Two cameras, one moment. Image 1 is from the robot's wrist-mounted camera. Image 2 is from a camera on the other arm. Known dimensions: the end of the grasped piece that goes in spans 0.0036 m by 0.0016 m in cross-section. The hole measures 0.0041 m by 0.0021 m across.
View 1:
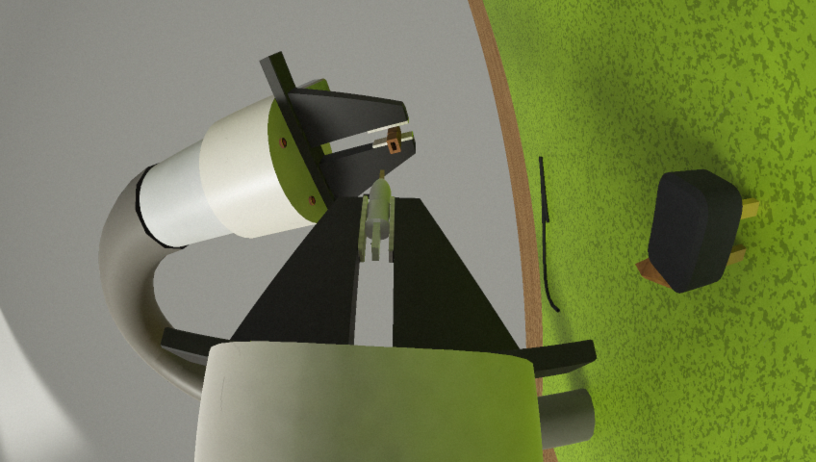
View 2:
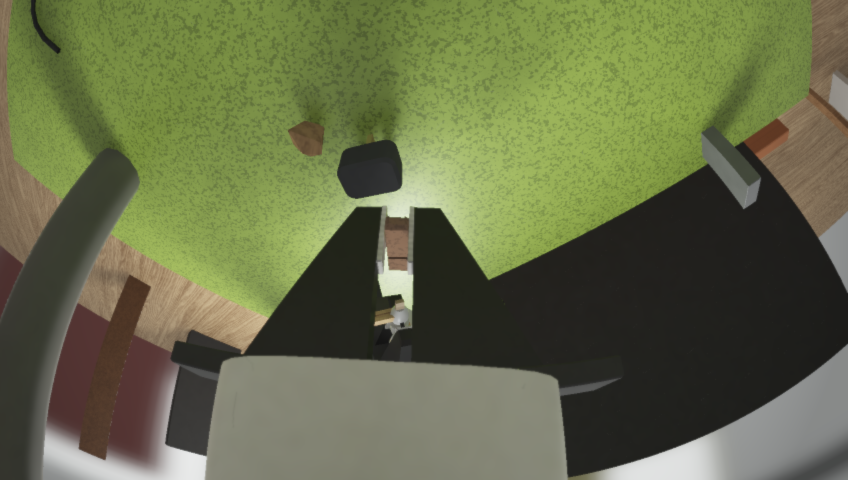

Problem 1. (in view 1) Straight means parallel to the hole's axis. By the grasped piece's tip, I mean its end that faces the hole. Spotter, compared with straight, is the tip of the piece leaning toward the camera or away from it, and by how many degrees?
Toward the camera, 1.9°
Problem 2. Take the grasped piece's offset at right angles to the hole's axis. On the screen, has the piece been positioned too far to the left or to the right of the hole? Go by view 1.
It has been positioned too far to the left.
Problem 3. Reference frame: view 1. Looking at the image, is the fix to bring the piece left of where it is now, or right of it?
The fix is to bring it right.
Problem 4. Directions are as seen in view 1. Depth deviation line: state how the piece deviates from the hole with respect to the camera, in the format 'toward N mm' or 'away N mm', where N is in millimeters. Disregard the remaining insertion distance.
away 1.5 mm
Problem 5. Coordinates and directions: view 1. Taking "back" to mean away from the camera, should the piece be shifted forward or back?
forward
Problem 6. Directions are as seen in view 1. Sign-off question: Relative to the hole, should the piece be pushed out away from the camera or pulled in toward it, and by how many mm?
In toward the camera, 1.5 mm
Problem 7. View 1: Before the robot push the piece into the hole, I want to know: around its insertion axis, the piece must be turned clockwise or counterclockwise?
Counterclockwise
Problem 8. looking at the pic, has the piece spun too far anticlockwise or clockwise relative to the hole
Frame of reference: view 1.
clockwise
